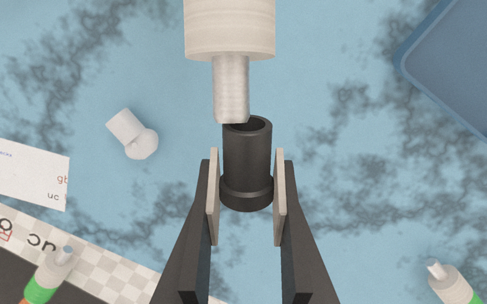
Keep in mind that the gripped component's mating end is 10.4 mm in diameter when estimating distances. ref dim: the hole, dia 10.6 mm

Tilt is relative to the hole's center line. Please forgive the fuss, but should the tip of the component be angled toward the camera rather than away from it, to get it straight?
No
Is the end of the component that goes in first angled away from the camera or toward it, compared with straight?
toward
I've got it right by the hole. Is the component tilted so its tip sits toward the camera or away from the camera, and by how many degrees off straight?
Tip toward the camera, 21.1°
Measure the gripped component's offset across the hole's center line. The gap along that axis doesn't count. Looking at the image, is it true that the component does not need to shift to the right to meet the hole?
No
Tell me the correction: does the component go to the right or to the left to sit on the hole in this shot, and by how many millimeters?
To the right, 5 millimeters
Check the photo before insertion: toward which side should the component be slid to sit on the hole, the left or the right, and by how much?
The right, 5 mm
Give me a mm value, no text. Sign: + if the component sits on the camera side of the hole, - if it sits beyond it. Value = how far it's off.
3
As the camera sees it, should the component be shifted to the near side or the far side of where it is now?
the far side
